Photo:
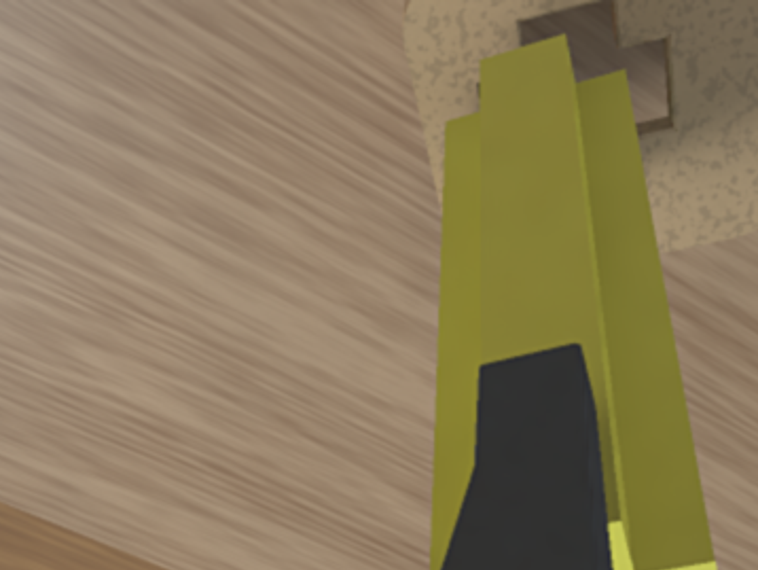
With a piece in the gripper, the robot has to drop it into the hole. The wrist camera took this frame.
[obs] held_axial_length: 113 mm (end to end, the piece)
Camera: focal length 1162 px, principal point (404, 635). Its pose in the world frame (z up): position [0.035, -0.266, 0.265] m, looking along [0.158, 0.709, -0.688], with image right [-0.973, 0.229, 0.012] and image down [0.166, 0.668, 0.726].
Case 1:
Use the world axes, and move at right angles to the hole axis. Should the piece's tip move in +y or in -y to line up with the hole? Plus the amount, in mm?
0.1 mm -y
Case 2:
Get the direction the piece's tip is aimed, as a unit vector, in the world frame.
[-0.06, -0.05, -1.00]
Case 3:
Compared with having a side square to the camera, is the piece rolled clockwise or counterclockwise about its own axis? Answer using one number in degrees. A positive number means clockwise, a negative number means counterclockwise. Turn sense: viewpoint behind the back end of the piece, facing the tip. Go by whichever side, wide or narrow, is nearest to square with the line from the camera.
-8.3
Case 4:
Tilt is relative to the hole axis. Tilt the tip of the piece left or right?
Left
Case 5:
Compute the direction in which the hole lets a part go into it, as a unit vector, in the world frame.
[0.00, 0.00, -1.00]
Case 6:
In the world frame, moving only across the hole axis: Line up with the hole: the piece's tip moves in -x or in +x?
-x
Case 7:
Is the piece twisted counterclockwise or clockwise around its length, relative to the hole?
counterclockwise
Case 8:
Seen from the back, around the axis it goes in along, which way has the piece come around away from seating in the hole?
Counterclockwise
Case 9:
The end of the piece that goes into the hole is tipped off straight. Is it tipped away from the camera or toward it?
toward
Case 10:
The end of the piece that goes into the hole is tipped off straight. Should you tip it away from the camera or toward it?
away
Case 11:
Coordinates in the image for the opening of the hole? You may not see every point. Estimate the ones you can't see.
(578, 107)
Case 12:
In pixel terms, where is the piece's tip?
(542, 135)
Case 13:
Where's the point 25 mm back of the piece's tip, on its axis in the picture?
(548, 211)
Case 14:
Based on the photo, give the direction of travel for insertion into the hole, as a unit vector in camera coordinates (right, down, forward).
[-0.01, -0.73, 0.69]
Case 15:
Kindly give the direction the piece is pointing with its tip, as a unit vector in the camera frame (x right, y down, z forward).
[0.04, -0.76, 0.64]
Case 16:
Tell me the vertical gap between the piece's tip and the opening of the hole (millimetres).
7.6
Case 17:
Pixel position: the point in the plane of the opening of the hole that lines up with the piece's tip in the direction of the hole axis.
(538, 116)
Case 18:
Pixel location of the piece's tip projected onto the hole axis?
(583, 125)
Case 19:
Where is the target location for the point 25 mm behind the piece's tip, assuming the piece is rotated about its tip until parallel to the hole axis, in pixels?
(557, 202)
